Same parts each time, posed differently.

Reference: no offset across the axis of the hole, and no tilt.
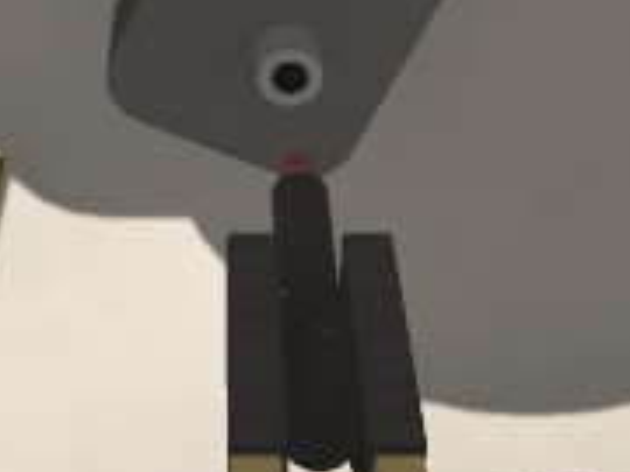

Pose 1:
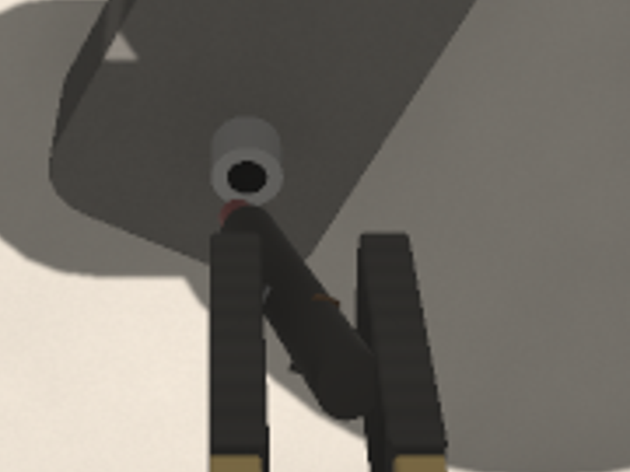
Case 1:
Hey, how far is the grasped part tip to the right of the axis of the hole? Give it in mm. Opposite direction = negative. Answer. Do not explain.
-1
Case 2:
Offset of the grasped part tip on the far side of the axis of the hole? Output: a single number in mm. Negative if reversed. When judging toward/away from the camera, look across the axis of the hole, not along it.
+3
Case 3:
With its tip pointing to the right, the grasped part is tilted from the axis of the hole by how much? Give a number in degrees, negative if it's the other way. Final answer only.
-14

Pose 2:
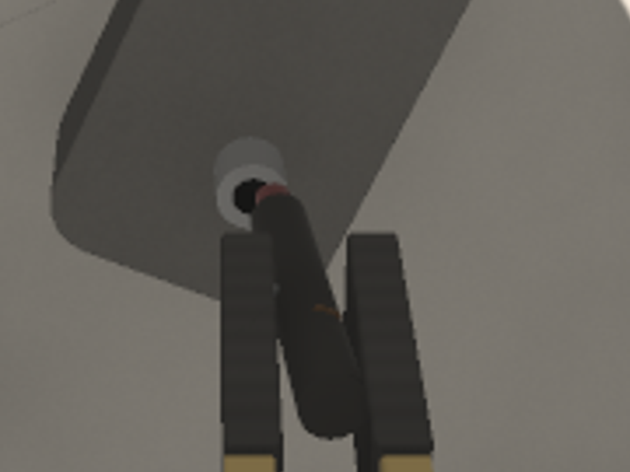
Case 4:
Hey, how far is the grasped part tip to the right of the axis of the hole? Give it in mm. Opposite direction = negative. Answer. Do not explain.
+2
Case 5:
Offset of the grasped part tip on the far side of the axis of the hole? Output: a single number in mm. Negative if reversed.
0
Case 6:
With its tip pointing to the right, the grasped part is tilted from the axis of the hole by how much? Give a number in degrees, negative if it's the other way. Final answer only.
-4

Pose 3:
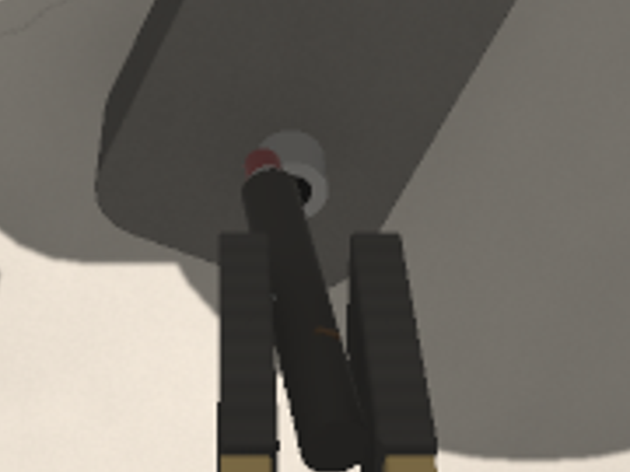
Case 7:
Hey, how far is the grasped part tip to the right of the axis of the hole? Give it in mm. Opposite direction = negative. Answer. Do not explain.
-3
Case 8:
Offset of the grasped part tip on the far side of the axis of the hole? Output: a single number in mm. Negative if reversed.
-6
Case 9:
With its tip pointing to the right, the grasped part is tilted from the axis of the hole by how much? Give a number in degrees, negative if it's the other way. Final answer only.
-8

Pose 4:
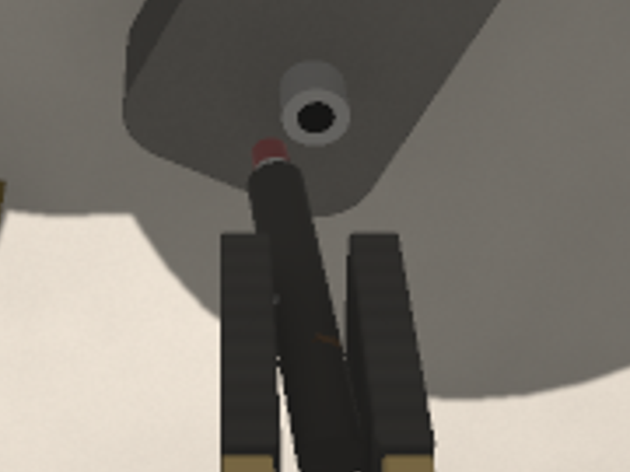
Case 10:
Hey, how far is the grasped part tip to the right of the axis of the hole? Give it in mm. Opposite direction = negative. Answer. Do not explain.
-6
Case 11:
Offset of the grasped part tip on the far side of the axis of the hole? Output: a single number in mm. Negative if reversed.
-4
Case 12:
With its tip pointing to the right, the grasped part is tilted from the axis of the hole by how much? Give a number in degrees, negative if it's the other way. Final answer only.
-5

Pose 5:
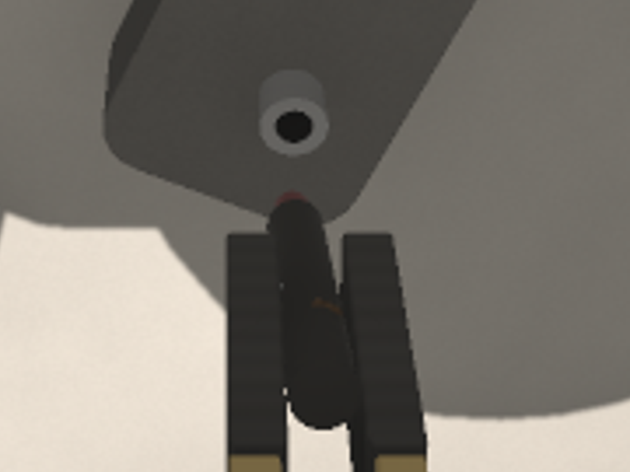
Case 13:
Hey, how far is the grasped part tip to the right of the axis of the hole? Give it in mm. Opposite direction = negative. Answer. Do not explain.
-1
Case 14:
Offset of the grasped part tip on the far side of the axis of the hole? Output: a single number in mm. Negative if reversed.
+3
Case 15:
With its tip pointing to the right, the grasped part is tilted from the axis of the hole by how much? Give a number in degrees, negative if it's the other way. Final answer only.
-2

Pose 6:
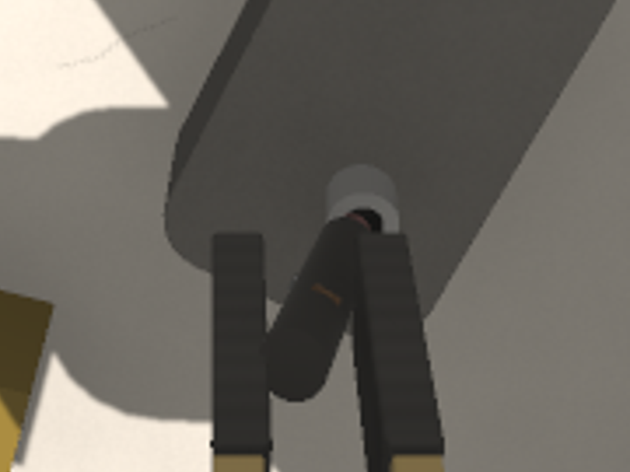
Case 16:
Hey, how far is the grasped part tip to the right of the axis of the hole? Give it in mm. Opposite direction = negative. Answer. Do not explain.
-1
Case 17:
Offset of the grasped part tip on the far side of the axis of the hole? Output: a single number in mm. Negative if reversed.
0
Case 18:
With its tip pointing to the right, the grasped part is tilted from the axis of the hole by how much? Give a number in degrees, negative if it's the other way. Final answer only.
+8

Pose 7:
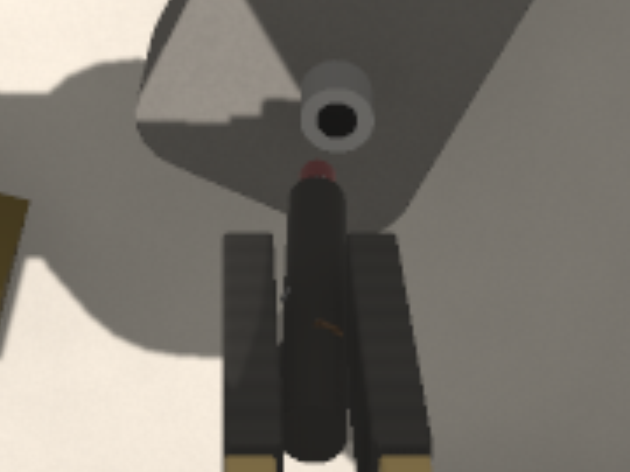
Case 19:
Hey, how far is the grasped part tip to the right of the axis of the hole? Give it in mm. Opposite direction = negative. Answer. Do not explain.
-2
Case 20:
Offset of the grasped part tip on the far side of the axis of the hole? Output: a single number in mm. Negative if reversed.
+7
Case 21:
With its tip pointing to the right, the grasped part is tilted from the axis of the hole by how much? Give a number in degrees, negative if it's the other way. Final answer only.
+1
